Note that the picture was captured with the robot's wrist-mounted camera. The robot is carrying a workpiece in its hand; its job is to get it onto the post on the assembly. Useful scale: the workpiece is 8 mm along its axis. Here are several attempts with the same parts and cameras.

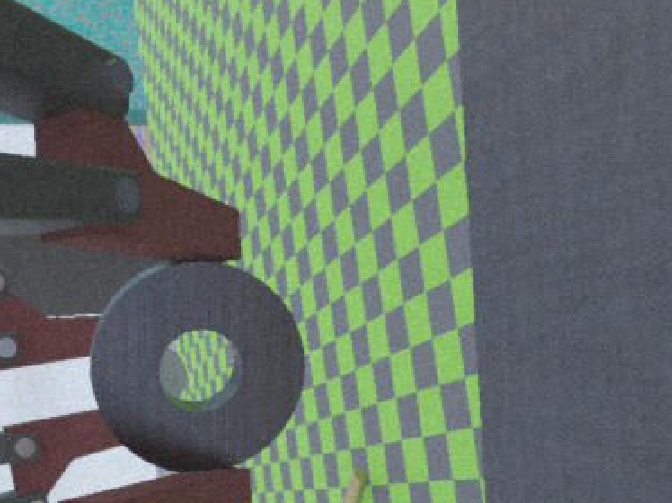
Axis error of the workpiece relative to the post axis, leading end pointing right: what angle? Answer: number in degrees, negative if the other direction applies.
+0.3
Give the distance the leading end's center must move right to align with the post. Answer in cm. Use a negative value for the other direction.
-0.3
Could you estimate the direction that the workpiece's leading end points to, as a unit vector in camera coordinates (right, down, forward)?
[-0.23, -0.27, 0.94]
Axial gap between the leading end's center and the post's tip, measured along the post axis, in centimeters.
Unclear when looking along the axis: probably 2.1 to 3.9 cm. A side view would help.

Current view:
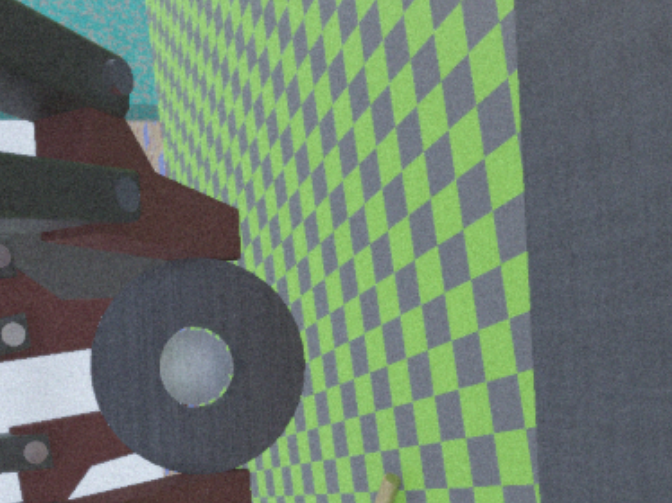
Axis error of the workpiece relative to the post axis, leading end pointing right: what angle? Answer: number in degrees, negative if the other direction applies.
0.0
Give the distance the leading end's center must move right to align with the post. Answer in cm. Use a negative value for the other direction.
0.0
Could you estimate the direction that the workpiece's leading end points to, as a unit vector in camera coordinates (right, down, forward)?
[-0.23, -0.06, 0.97]
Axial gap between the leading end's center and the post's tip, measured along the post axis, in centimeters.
Unclear when looking along the axis: probably 0 to 0.8 cm. A side view would help.

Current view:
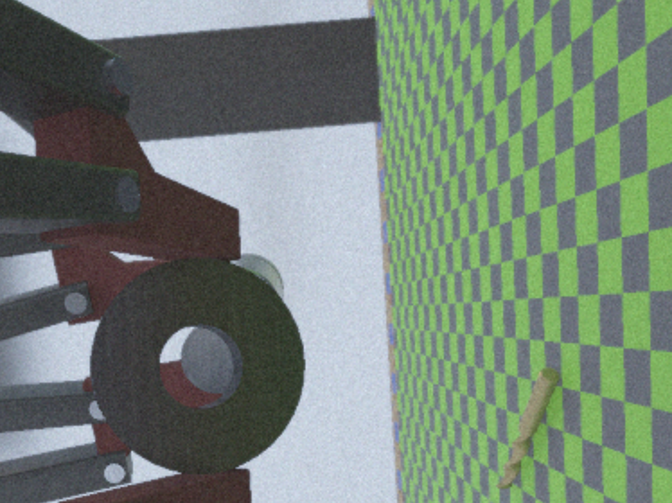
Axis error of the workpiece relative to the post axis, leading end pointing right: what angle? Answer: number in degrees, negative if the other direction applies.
-16.2
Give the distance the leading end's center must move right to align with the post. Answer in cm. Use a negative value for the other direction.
+0.3
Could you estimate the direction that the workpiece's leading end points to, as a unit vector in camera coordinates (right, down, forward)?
[-0.23, -0.06, 0.97]
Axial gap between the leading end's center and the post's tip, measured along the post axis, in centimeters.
Unclear when looking along the axis: probably 0 to 1.4 cm. A side view would help.

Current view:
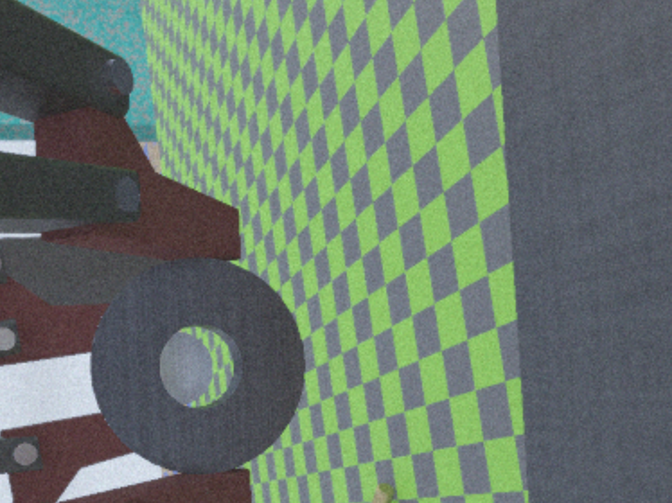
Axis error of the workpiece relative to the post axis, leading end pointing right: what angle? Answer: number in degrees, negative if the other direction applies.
-0.1
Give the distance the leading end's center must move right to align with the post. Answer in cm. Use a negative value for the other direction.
-0.2
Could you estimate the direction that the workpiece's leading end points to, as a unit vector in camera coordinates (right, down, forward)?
[-0.23, -0.06, 0.97]
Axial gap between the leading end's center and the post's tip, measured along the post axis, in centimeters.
Unclear when looking along the axis: probably 0 to 1.3 cm. A side view would help.
